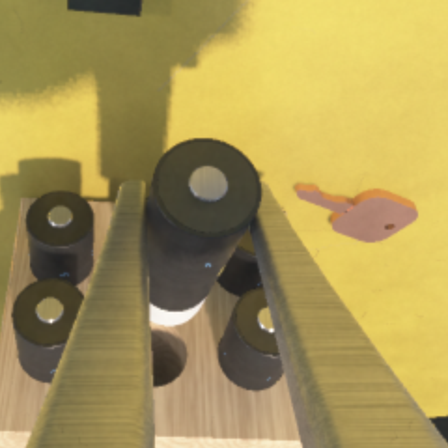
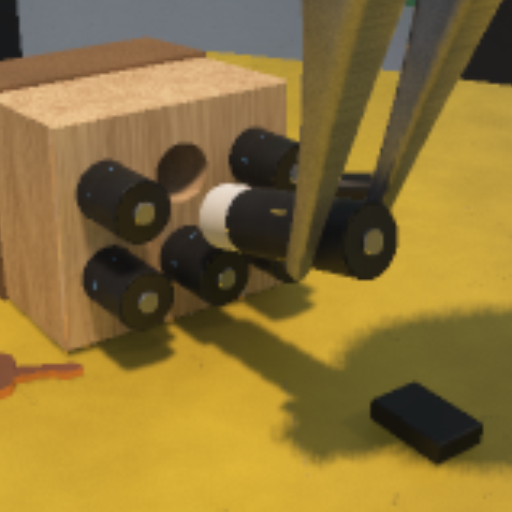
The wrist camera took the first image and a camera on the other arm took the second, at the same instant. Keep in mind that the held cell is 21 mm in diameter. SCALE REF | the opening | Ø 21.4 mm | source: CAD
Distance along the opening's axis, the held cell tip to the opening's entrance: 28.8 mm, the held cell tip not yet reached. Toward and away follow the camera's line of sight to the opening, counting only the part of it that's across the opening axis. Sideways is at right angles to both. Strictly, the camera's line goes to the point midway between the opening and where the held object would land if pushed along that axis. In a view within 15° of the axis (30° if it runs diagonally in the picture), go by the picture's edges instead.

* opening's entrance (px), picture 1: (152, 352)
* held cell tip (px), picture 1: (167, 288)
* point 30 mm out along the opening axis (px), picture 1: (162, 309)
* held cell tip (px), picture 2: (226, 216)
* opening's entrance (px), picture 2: (182, 172)
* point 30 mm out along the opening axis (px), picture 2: (231, 195)
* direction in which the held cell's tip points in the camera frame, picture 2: [-0.37, -0.08, 0.93]
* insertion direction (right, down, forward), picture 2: [-0.40, -0.27, 0.88]
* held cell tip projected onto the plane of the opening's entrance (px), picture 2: (178, 192)
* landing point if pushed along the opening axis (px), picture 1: (158, 331)

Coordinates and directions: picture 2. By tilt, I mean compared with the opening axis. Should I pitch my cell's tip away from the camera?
No.

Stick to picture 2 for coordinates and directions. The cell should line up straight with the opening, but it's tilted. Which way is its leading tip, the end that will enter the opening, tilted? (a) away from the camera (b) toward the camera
a

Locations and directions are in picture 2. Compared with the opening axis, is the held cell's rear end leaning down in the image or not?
no

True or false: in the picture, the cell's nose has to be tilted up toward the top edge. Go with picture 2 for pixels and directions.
True

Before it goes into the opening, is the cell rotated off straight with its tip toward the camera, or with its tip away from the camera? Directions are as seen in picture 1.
It's rotated with its tip away from the camera.

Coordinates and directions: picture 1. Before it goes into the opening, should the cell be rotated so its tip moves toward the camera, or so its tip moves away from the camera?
It should be rotated so its tip moves toward the camera.
